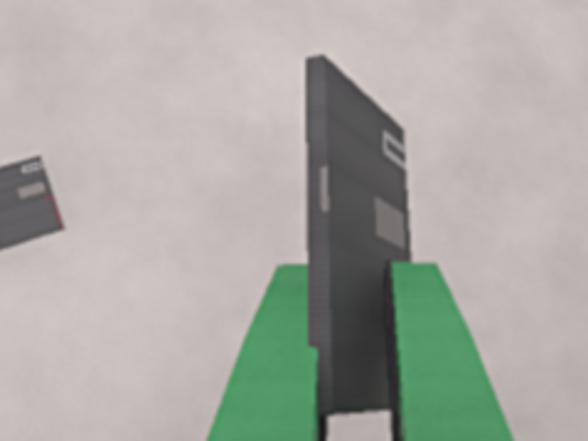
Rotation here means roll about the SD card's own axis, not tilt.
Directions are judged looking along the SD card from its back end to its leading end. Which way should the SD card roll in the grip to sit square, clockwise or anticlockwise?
clockwise
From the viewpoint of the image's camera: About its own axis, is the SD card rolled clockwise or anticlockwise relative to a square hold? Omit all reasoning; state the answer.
anticlockwise
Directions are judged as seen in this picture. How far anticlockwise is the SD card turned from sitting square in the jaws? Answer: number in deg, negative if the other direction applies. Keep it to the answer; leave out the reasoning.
21
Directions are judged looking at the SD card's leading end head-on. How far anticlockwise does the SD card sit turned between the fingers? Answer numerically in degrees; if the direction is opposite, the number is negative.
-21
